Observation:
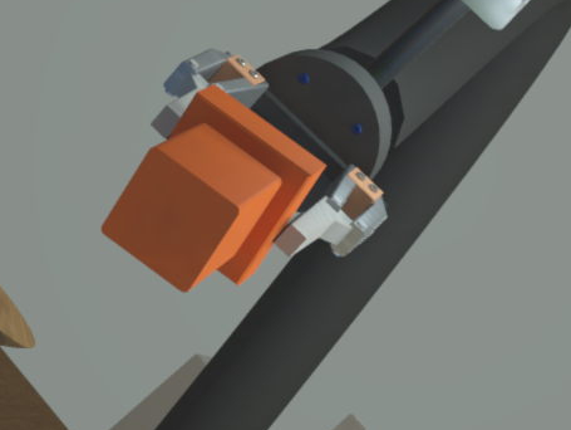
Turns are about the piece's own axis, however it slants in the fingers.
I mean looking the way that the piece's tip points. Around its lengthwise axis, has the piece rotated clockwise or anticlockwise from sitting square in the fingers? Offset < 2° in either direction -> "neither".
clockwise
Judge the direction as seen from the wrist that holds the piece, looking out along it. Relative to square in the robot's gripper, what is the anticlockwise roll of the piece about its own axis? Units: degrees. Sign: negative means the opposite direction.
-8.3
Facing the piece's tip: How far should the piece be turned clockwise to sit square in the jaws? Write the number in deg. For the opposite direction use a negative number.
8.3
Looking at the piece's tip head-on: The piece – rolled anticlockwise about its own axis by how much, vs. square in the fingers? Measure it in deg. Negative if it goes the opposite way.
8.3
